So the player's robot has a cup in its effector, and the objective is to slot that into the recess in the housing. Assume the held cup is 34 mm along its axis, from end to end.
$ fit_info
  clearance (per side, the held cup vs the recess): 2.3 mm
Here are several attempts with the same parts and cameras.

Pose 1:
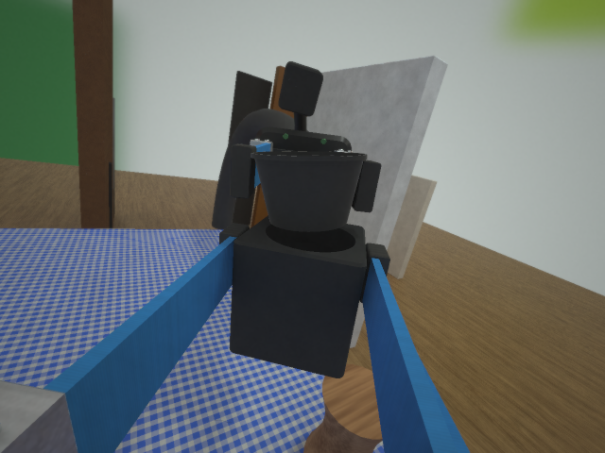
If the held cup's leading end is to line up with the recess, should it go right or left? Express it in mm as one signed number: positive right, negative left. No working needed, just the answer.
2

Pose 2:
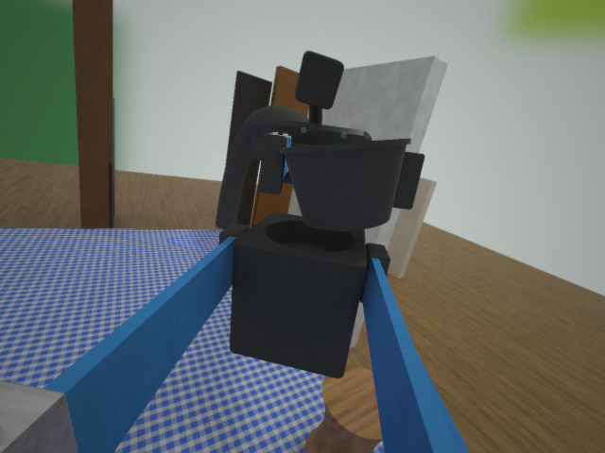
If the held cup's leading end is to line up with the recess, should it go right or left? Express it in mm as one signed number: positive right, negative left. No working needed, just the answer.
-16

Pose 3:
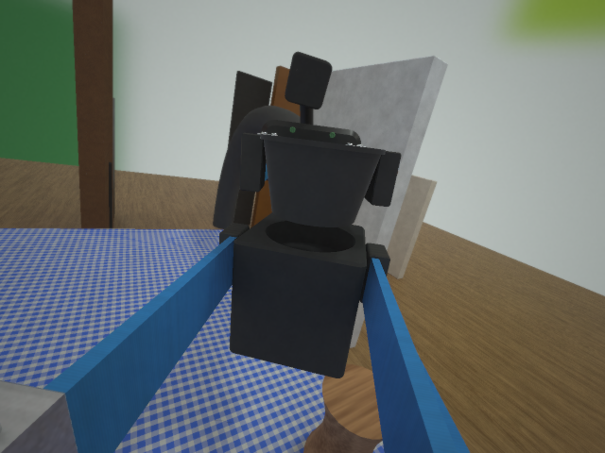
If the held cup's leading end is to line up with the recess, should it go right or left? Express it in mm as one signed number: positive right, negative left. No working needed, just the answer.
0

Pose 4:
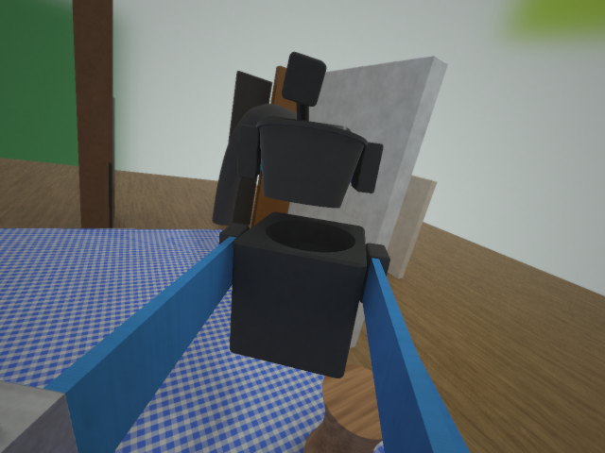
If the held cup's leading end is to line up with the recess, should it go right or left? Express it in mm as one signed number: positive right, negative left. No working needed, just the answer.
7

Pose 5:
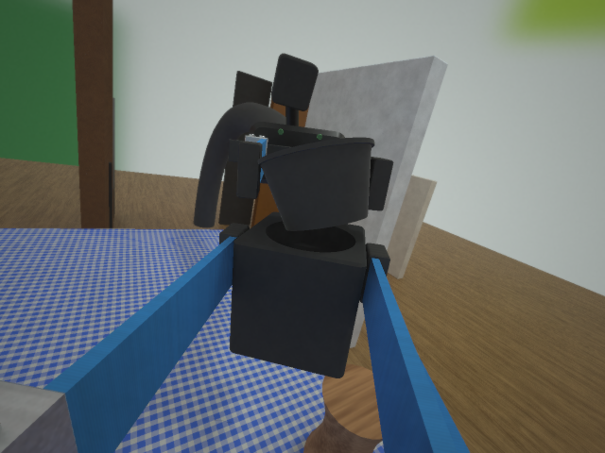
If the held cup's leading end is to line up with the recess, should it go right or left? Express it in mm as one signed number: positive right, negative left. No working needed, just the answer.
-7

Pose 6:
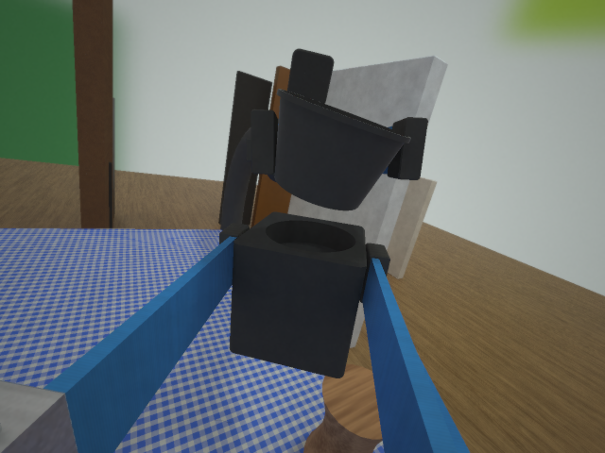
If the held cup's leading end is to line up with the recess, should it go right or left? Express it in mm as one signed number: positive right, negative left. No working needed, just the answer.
0

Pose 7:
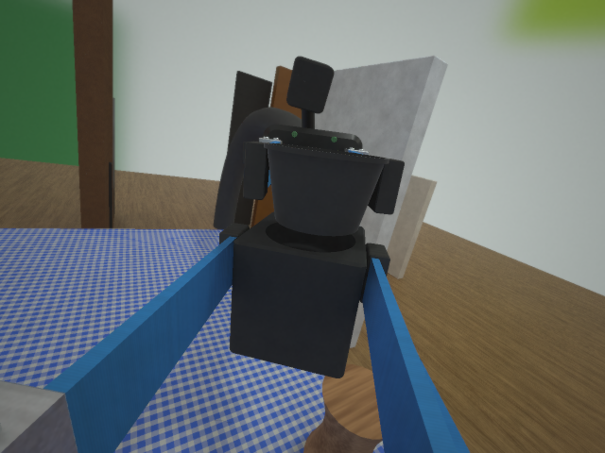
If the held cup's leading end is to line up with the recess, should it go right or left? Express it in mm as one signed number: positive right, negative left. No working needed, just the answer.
-2

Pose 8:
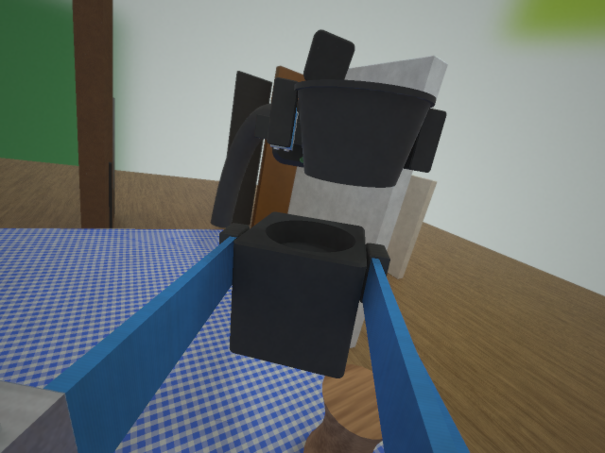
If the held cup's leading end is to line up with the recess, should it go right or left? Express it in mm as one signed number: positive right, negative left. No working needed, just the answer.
-14
